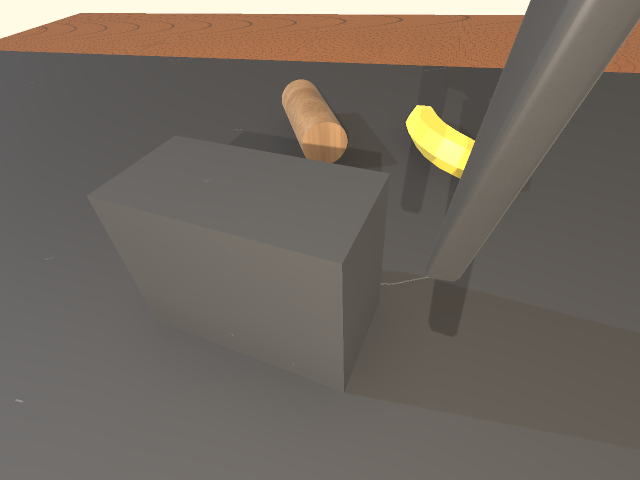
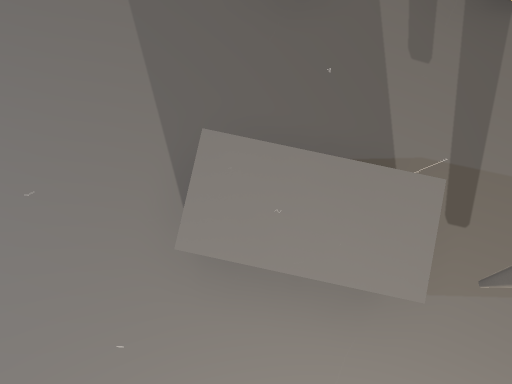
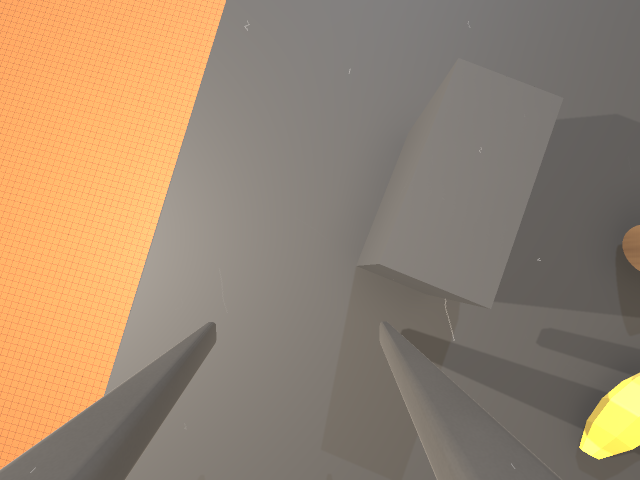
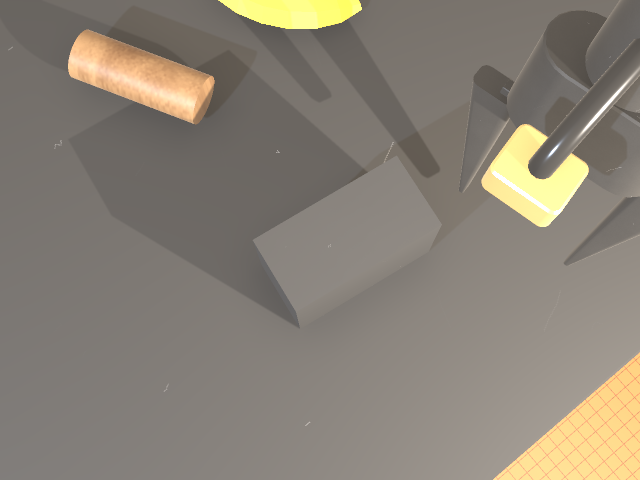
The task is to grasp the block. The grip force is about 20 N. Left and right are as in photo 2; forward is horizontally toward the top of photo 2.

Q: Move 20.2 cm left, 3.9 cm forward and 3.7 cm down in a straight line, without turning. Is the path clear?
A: No.
